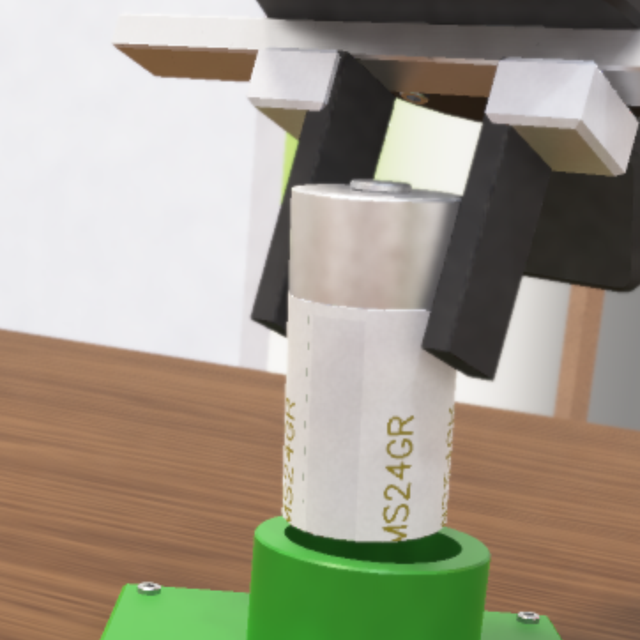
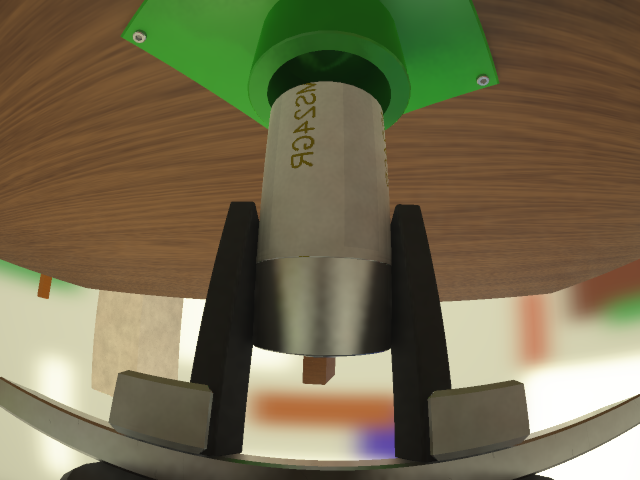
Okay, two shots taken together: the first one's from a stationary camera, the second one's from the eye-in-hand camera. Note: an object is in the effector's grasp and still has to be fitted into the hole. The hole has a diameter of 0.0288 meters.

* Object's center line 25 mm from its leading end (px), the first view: (372, 361)
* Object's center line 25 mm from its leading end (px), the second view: (325, 220)
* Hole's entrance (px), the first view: (373, 539)
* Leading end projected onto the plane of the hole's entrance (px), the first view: (362, 541)
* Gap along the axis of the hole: 4 mm
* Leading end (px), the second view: (326, 117)
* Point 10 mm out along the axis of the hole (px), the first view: (379, 478)
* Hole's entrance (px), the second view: (329, 98)
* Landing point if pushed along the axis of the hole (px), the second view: (326, 105)
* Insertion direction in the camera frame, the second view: [0.03, -0.94, 0.33]

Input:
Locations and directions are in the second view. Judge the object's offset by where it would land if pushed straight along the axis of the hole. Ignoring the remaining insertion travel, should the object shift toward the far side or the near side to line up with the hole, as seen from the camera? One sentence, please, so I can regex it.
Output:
It should shift toward the near side.

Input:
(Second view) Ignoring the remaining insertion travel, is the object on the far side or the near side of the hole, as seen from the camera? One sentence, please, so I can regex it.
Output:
It is on the far side.
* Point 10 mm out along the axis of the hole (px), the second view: (328, 131)

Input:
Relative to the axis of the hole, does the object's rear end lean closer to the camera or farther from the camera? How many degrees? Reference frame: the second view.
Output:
5° farther
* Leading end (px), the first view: (364, 517)
